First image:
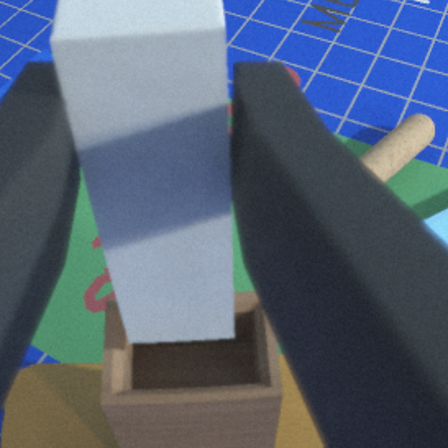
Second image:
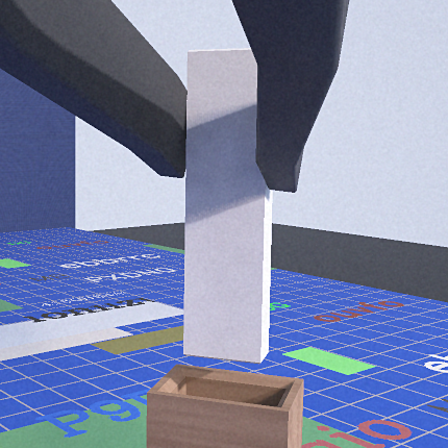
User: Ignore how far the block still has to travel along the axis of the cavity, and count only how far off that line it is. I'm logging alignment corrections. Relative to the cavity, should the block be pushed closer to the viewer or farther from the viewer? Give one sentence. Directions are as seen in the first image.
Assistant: It should be pushed closer to the viewer.
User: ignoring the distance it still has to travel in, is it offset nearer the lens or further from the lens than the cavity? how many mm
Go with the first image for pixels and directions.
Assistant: further from the lens, 3.0 mm
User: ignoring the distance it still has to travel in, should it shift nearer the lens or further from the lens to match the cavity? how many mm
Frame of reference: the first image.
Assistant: nearer the lens, 3.0 mm
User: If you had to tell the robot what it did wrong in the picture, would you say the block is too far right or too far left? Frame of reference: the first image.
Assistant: I'd say it's too far left.
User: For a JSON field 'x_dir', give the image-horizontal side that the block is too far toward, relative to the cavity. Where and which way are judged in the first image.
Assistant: left
